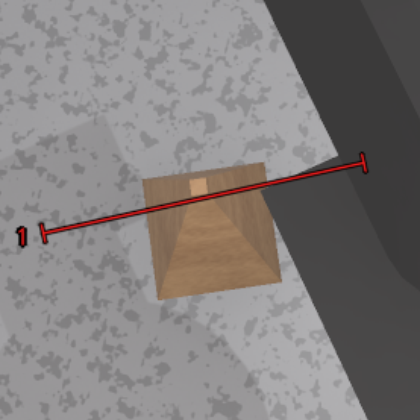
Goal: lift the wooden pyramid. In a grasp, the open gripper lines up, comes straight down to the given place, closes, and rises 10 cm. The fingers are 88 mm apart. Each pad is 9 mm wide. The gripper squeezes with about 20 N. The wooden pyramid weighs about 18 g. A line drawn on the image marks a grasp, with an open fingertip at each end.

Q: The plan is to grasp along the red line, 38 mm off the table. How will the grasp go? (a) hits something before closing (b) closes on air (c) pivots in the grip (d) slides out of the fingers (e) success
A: e
